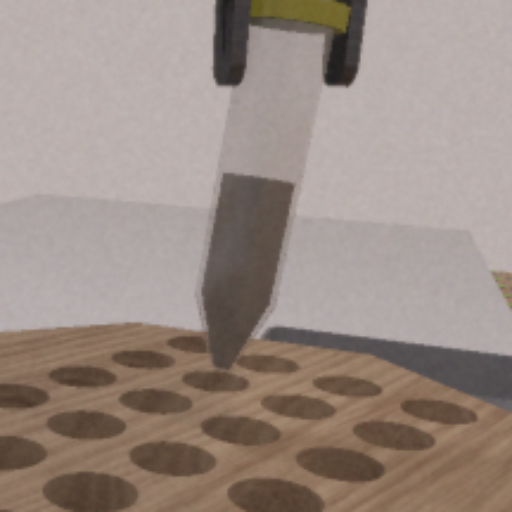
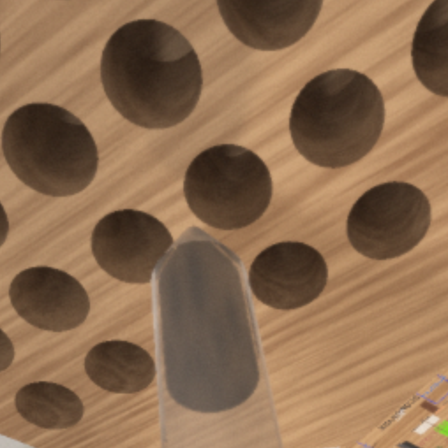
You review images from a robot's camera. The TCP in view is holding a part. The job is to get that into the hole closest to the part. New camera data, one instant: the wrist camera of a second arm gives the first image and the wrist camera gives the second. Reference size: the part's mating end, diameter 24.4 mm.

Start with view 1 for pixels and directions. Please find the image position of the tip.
(221, 369)

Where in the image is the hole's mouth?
(240, 429)

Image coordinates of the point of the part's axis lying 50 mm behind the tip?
(253, 205)

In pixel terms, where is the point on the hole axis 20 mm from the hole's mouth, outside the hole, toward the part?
(247, 370)

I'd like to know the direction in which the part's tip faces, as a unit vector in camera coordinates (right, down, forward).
[-0.14, 0.94, 0.32]

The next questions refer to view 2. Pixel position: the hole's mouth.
(228, 189)

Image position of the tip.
(193, 236)

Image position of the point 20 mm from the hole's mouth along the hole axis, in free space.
(228, 226)

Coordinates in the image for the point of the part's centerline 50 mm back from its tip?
(209, 357)

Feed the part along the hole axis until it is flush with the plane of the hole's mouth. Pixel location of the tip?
(194, 195)

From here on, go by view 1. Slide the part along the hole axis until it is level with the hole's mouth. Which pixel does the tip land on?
(214, 433)

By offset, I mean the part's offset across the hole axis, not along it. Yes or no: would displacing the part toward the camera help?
No

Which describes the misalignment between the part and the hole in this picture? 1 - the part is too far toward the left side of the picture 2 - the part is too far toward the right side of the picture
1

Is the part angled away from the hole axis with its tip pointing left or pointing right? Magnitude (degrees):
Left, 4.9°

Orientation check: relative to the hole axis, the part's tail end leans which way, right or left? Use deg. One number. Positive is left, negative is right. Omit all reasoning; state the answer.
-4.9

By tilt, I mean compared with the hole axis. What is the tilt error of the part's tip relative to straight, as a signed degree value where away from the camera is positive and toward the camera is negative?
-2.3°

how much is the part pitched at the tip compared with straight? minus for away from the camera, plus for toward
+2.3°

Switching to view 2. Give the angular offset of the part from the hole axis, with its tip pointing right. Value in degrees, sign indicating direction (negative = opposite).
-5.4

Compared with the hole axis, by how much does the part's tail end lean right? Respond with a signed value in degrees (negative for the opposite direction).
+5.4

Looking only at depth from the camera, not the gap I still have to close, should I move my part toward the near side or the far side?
Toward the near side.

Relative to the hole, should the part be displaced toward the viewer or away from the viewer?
Toward the viewer
